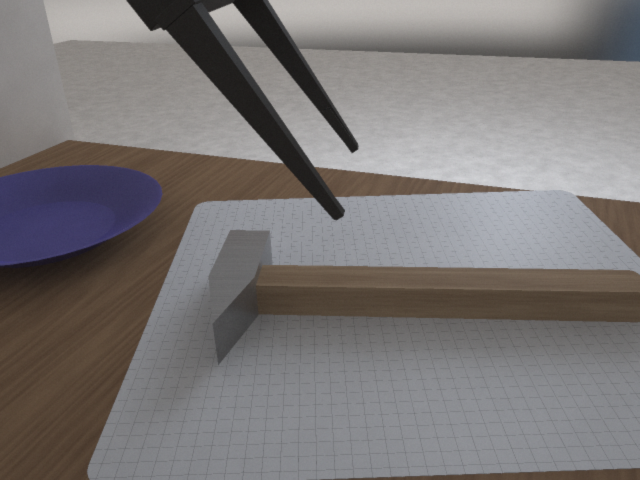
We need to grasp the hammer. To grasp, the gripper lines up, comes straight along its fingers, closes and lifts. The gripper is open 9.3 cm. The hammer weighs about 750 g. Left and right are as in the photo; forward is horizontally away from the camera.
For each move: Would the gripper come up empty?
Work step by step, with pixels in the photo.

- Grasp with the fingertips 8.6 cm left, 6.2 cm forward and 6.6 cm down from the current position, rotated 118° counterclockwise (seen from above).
Open fingertips: (159, 248) and (287, 224)
Their height above the table: 3.5 cm
Way in: clear.
Between the pads: nothing. They close 0.4 cm short of it.
Answer: Yes.
